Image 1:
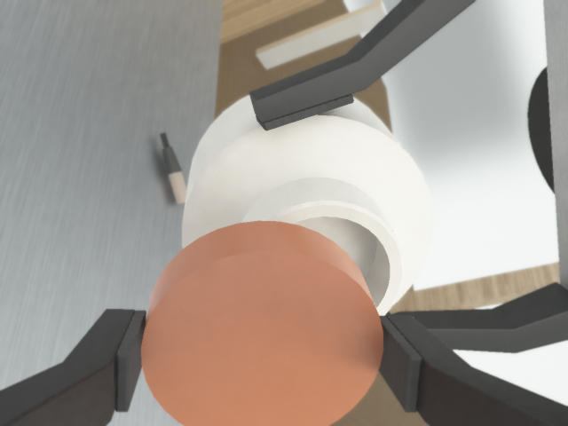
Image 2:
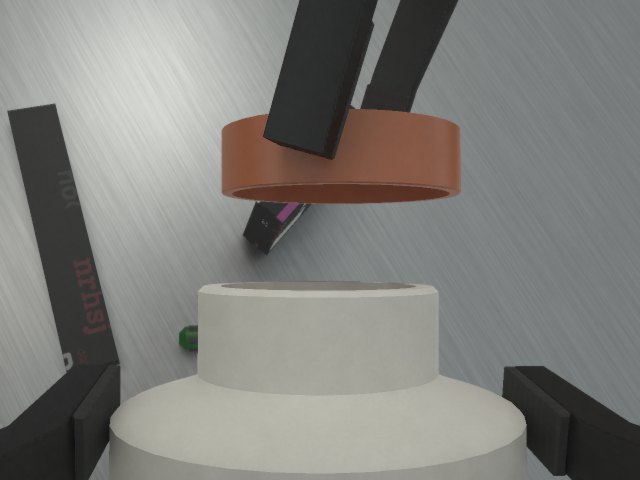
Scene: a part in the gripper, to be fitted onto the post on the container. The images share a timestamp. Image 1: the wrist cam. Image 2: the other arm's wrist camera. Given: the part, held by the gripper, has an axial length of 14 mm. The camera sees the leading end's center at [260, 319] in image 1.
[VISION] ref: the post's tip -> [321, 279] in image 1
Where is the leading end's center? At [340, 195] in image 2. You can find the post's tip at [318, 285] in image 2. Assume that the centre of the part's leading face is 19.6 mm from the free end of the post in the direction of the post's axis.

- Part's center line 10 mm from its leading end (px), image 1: [263, 345]
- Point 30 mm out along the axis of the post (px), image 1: [340, 349]
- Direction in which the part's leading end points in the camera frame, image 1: [-0.10, -0.43, 0.90]
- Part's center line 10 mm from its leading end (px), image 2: [340, 151]
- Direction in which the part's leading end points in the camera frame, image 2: [0.00, 1.00, -0.02]
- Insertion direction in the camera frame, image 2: [0.00, 1.00, -0.02]
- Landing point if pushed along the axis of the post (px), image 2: [340, 282]
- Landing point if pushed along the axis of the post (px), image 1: [256, 276]
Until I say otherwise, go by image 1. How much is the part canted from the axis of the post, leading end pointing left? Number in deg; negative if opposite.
0
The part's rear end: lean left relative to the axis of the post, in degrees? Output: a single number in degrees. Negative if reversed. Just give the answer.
0
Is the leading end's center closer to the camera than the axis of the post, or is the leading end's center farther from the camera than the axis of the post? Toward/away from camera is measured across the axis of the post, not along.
Closer
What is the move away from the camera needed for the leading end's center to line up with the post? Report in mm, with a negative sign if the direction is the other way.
+4.9
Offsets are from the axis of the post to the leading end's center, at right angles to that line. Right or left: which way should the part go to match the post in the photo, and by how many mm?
Right, 17.1 mm
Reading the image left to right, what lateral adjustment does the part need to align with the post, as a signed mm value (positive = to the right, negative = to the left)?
+17.1 mm
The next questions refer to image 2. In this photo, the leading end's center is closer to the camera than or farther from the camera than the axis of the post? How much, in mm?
Farther, 17.2 mm
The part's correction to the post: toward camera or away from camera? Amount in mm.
Toward camera, 17.2 mm.
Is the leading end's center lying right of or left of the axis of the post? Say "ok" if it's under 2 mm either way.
Right
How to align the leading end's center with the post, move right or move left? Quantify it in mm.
Left, 4.6 mm
